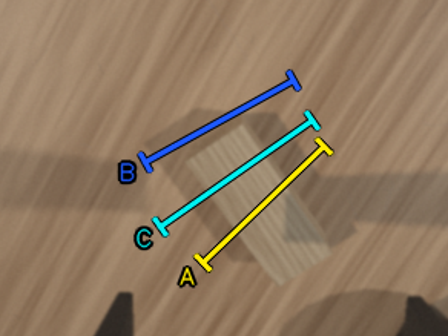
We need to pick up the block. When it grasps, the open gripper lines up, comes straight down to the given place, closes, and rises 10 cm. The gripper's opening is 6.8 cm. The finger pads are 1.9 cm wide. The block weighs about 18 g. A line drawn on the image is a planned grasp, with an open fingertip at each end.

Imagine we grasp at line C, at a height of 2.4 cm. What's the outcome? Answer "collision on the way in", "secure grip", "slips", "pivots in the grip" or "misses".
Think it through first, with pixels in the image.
Open fingertips: (160, 226) and (312, 120)
Way in: clear.
Between the pads: nothing. They close 0.5 cm short of it.
Answer: misses
